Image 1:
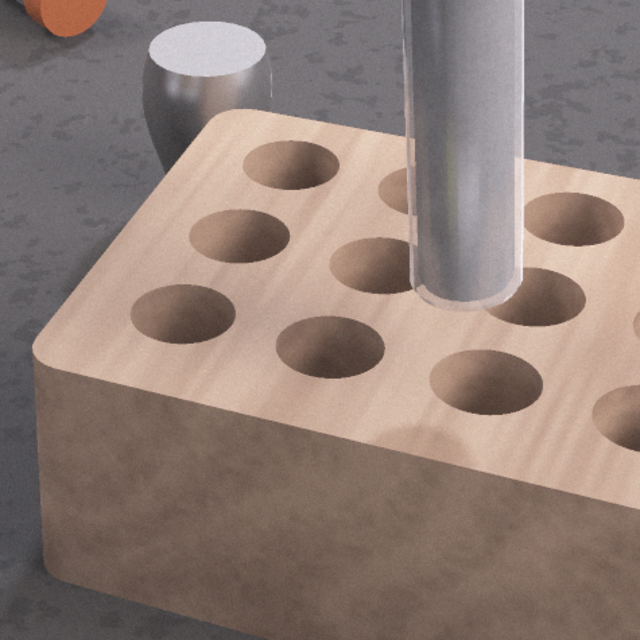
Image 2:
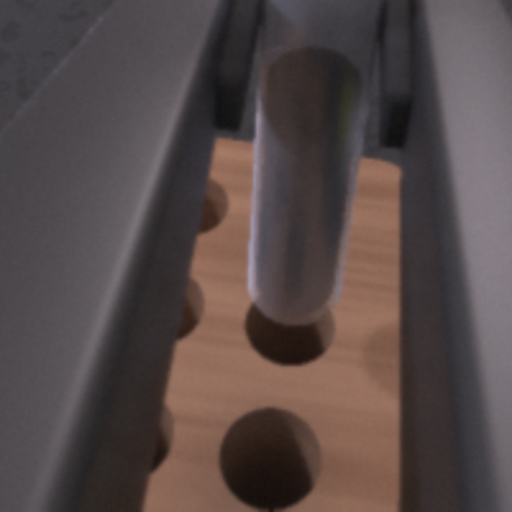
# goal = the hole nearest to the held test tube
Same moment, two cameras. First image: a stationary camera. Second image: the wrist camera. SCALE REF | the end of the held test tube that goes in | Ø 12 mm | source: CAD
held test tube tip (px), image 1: (466, 285)
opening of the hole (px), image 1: (485, 381)
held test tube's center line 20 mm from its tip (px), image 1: (464, 122)
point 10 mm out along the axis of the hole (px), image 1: (494, 308)
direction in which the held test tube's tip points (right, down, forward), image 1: [0.15, 0.79, 0.60]
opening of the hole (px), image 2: (290, 324)
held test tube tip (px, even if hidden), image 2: (294, 285)
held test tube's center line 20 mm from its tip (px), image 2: (304, 188)
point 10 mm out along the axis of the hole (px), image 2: (294, 277)
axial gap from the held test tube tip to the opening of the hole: 12 mm
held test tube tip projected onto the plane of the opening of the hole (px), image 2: (288, 345)
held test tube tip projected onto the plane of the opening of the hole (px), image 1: (457, 376)
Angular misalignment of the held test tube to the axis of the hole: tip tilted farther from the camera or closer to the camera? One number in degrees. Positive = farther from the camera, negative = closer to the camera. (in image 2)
5
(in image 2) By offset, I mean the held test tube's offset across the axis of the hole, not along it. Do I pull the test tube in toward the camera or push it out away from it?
Push it out away from the camera, 3 mm.
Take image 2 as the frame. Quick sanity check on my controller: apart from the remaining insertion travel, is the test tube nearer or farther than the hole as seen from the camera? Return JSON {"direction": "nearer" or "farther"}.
{"direction": "nearer"}
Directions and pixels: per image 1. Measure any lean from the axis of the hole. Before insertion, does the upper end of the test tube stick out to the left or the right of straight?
left
